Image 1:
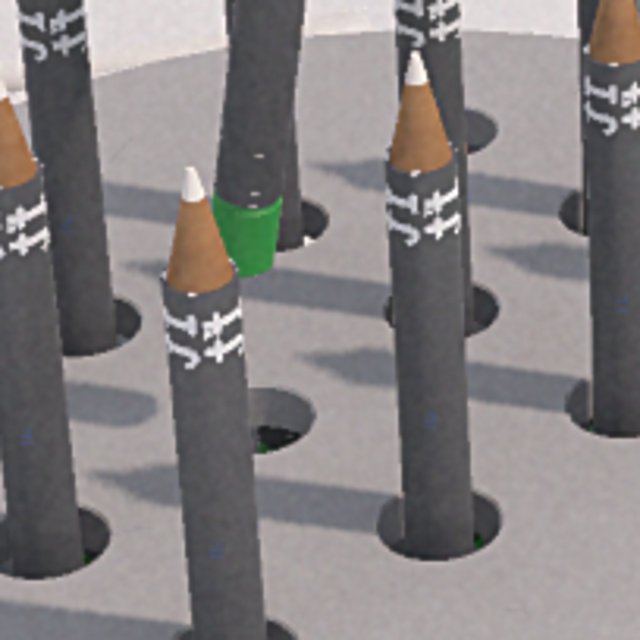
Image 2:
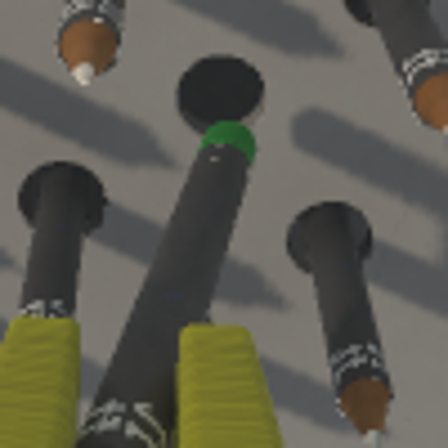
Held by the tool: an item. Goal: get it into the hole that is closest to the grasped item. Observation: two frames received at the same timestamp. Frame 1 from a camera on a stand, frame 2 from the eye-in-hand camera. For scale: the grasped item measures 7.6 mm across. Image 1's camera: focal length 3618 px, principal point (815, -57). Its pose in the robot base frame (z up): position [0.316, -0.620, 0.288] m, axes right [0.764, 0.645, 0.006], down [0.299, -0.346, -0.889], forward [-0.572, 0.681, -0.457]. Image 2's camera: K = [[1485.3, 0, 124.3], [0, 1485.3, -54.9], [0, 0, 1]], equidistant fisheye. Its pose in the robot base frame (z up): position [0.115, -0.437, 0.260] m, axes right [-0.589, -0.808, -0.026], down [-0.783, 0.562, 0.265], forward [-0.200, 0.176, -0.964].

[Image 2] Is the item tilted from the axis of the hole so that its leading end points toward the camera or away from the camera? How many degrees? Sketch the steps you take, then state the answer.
Leading end at (230, 144)
50 mm back along its center line: (176, 295)
If it were straight, that would be at (248, 324)
The difference has a component of 33.3 px toward the camera
At about 8.01 px/mm, that's 33.3 / 8.01 = 4.2 mm
Its rear end leans asin(4.2 / 50) = 5° that way, so its leading end points away from the camera
Answer: Away, 5 degrees
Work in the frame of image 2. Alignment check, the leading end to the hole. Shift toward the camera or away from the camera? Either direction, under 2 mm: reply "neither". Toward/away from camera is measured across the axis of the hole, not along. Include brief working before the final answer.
Image 2: leading end at (230, 144), hole at (221, 97)
Image 1: leading end at (239, 263), hole at (253, 418)
Let g be the gap along the axis, d the offset away from image 2's camera, and s the offset to the right in image 2
s ≈ 0.5 mm
In image 2 it looks 6.6 mm out along the axis: 0.36 g + 0.93 d = 6.6
In image 1 it looks 17.3 mm out along the axis: 0.83 g + 0.55 d - 0.1 s = 17.3
Solving: g = 21.8 mm, d = -1.3 mm
Answer: neither
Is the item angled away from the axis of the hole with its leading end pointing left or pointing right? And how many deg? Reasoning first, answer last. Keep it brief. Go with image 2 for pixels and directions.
Leading end at (230, 144)
50 mm back along its center line: (176, 295)
If it were straight, that would be at (248, 324)
The difference has a component of 68.6 px left
At about 9.3 px/mm, that's 68.6 / 9.3 = 7.4 mm
Its rear end leans asin(7.4 / 50) = 9° that way, so its leading end points right
Answer: Right, 9 degrees
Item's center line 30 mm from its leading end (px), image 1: (266, 35)
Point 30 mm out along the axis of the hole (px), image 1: (236, 195)
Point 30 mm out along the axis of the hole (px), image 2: (229, 178)
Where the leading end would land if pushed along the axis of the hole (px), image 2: (224, 88)
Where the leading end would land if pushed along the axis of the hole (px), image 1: (252, 426)
